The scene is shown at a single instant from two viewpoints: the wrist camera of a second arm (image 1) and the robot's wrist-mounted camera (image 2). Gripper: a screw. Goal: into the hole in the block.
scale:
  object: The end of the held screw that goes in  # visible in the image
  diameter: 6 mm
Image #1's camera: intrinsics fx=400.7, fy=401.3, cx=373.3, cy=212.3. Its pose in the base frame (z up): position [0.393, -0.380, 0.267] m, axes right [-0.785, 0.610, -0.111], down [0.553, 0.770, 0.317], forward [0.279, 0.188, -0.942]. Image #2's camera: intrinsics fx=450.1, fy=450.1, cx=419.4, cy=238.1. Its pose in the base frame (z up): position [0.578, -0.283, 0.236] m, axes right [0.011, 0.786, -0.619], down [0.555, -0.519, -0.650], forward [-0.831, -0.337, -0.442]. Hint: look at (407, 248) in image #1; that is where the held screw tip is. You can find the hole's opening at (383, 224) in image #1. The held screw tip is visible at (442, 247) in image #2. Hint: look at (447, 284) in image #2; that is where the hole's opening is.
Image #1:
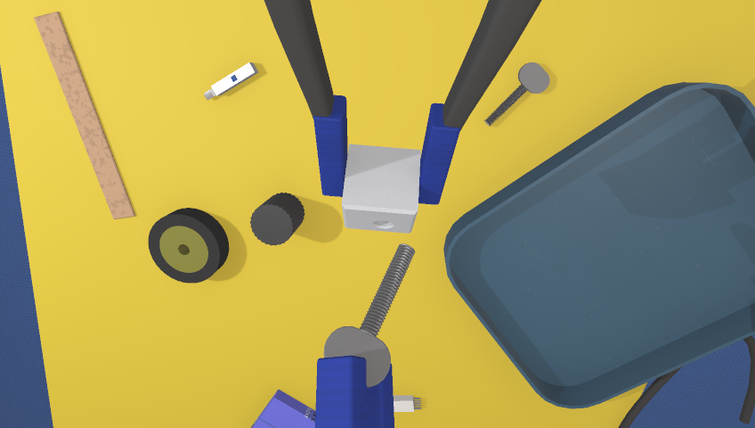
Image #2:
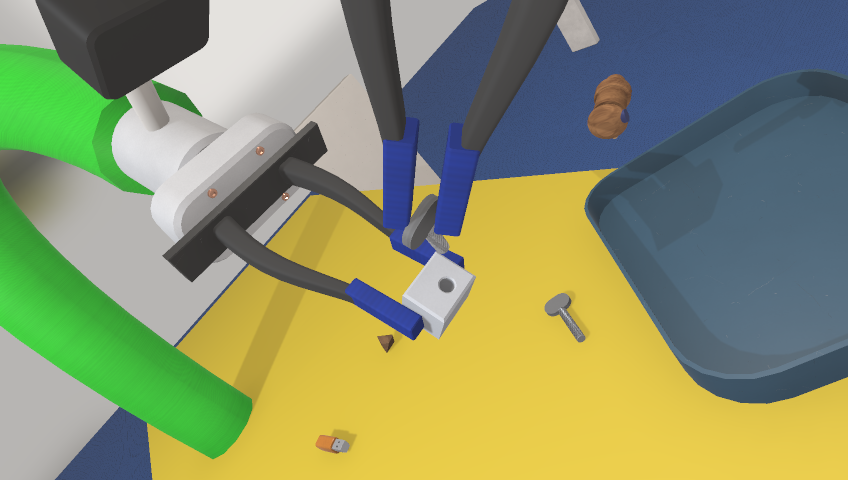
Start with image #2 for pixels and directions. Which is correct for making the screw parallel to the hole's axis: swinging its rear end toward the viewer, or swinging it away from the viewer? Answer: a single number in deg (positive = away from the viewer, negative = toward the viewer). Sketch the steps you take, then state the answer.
Tip at (442, 247)
30 mm back along its center line: (427, 227)
If it were straight, that would be at (450, 207)
The difference has a component of 21.6 px toward the viewer
At about 2.45 px/mm, that's 21.6 / 2.45 = 8.8 mm
Its rear end leans asin(8.8 / 30) = 17° that way, so its tip points away from the viewer
Final answer: 17
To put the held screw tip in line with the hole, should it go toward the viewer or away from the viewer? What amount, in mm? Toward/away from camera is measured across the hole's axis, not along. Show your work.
Image #2: tip at (442, 247), hole at (447, 284)
Image #1: tip at (407, 248), hole at (383, 224)
Let g be the gap along the axis, d the offset away from image #2's camera, and s the offset to the right in image #2
s ≈ -5.7 mm
In image #2 it looks 14.2 mm out along the axis: 0.4 g + 0.92 d + 0.03 s = 14.2
In image #1 it looks 7.1 mm out along the axis: 0.93 g - 0.12 d + 0.34 s = 7.1
Solving: g = 11.1 mm, d = 10.8 mm
Final answer: 10.8 mm toward
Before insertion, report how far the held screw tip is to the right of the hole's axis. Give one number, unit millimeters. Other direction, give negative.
-5.7
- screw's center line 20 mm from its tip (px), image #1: (381, 302)
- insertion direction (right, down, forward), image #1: [0.08, -0.92, 0.38]
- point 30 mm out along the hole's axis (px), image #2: (456, 252)
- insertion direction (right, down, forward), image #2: [-0.06, 0.47, 0.88]
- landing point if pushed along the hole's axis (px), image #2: (439, 258)
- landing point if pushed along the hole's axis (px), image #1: (408, 217)
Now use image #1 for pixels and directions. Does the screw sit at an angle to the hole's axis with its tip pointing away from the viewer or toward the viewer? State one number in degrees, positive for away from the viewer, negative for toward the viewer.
7
